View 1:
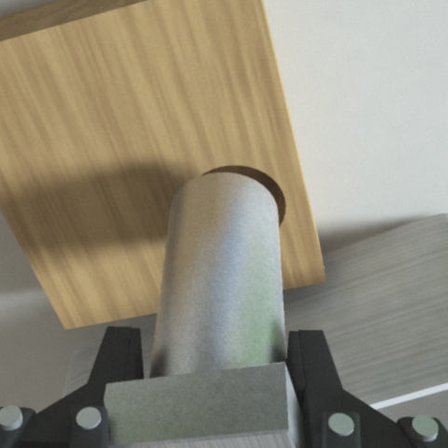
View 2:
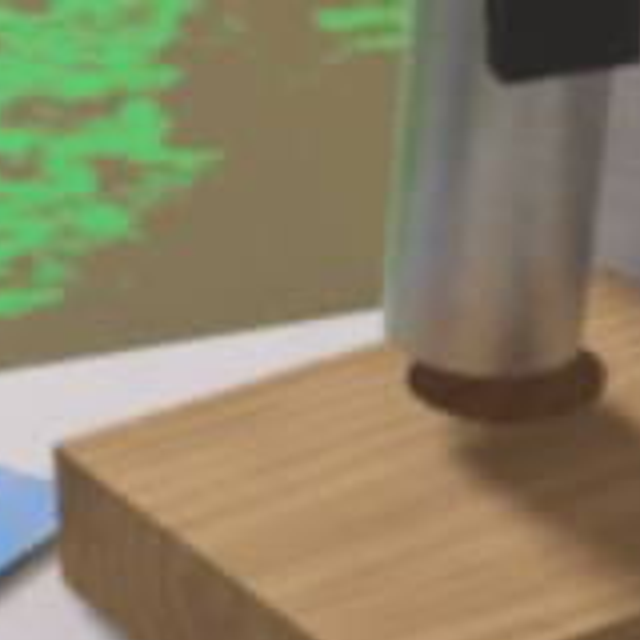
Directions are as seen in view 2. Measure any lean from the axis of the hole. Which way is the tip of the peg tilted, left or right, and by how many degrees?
Left, 5 degrees

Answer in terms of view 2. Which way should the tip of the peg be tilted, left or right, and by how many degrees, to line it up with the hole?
Right, 5 degrees

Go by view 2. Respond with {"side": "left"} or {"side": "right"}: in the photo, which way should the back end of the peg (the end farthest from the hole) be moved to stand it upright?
{"side": "left"}

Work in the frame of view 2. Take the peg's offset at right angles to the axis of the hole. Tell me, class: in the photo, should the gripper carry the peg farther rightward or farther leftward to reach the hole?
It should carry it farther rightward.

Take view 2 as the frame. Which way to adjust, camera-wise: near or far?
Far.

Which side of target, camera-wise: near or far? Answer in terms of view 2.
Near.
